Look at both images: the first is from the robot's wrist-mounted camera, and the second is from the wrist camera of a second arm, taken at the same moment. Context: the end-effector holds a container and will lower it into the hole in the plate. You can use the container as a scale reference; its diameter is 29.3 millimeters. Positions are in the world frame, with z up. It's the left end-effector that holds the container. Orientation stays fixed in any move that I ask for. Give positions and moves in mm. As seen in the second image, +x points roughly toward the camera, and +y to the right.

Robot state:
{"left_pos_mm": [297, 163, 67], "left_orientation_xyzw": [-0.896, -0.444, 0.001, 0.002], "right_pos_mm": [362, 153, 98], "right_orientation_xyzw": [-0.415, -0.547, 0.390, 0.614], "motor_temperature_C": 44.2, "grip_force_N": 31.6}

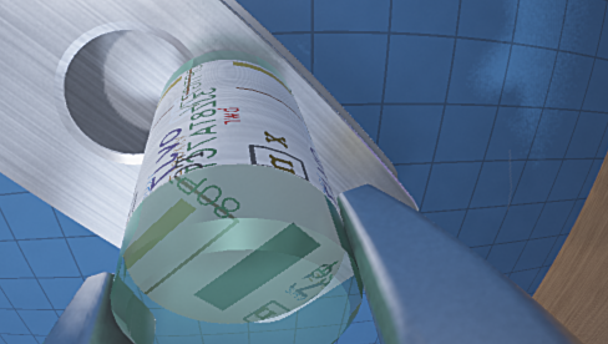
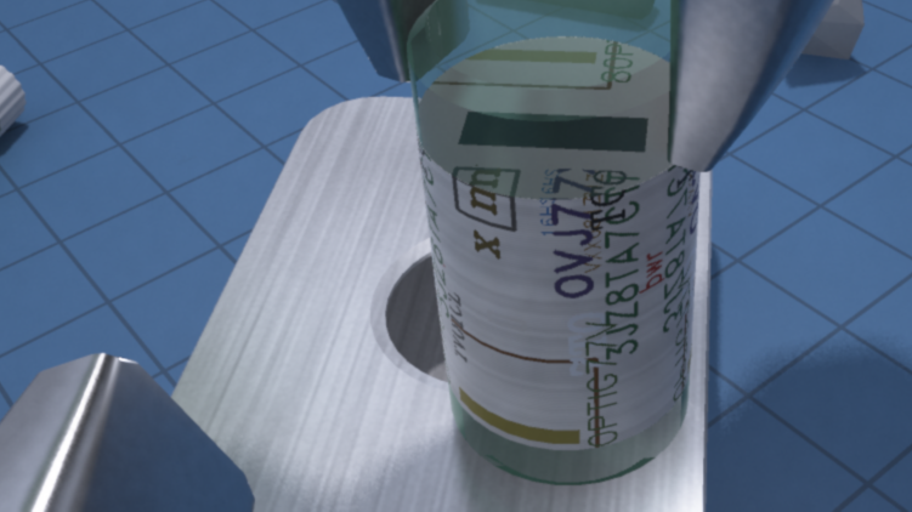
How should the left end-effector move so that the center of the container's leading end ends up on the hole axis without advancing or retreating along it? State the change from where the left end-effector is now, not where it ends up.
[-20, -7, 0]
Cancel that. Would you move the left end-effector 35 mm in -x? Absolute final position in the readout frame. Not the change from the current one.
[262, 163, 67]
